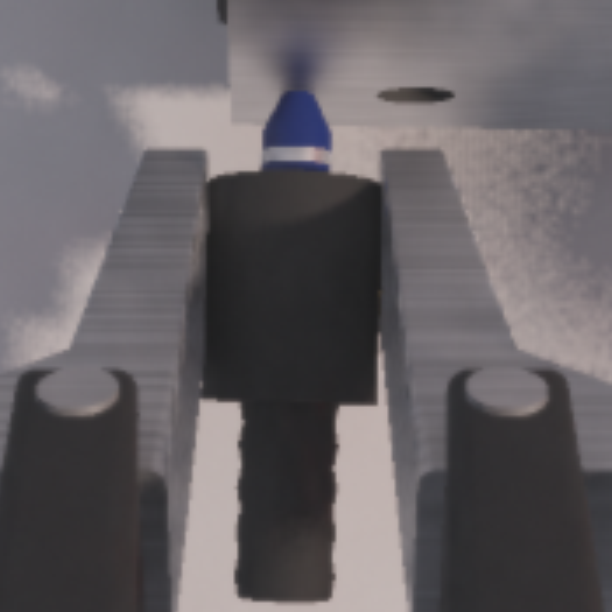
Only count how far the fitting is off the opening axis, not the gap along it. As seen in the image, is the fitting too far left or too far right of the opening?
Too far left
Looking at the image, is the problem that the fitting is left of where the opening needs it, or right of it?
It's left of it.
